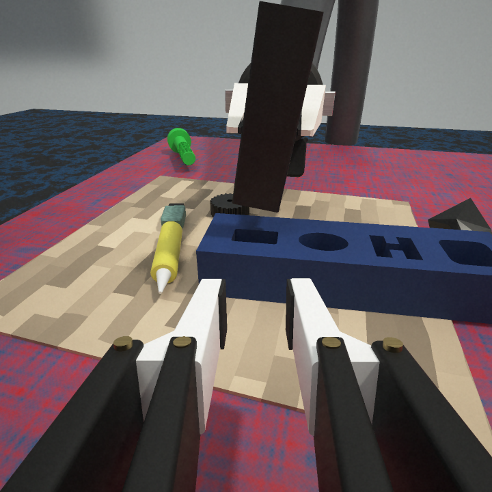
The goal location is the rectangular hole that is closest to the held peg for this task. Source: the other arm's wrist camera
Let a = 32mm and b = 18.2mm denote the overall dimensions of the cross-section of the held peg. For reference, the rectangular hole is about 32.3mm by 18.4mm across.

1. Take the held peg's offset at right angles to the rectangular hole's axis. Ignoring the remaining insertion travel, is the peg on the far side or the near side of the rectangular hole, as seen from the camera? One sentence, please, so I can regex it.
It is on the far side.
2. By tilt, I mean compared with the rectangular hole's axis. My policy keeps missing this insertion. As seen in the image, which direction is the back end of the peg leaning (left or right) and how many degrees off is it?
Right, 8.1 degrees
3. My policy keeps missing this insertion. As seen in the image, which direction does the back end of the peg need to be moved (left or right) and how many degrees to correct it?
Left, 8.1 degrees
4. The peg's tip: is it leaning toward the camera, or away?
away
